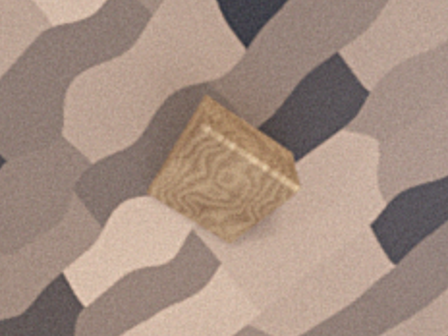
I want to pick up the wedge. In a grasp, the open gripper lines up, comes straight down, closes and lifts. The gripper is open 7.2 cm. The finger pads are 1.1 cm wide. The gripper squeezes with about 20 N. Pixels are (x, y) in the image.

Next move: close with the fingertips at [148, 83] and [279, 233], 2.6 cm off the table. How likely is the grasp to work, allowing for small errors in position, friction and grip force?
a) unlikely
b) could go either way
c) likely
b
